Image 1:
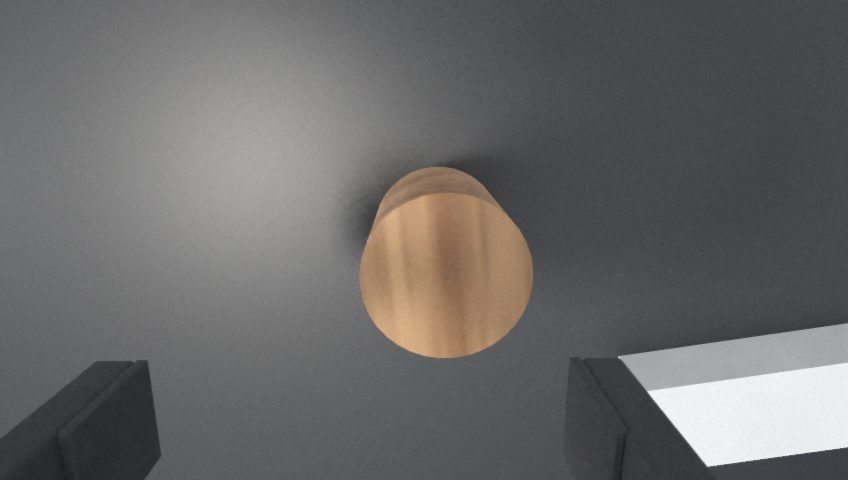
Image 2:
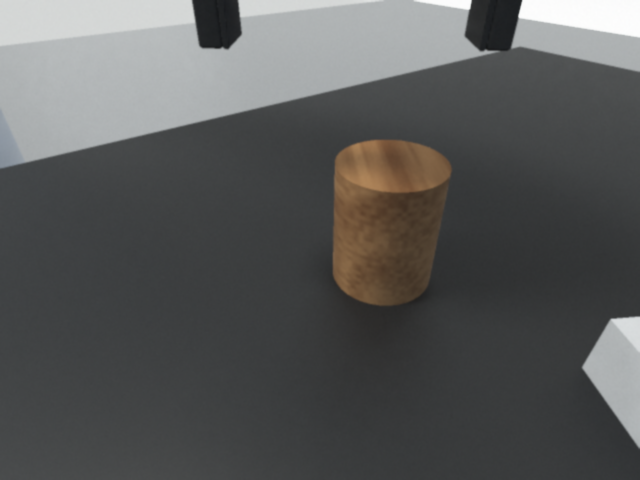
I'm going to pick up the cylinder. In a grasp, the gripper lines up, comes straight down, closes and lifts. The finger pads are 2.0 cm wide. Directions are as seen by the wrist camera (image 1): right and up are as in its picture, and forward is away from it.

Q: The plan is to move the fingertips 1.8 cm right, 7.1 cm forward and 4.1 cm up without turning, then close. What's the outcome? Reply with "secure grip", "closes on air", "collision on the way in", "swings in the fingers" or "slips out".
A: secure grip

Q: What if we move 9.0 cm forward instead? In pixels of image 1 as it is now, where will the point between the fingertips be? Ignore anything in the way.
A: (391, 326)

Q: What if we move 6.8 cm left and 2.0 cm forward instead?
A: (65, 378)

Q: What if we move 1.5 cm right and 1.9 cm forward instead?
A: (438, 381)

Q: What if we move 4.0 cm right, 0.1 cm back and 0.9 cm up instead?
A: (581, 359)

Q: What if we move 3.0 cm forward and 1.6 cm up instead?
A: (376, 298)

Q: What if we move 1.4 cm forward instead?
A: (369, 385)

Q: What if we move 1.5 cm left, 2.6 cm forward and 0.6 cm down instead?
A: (310, 395)
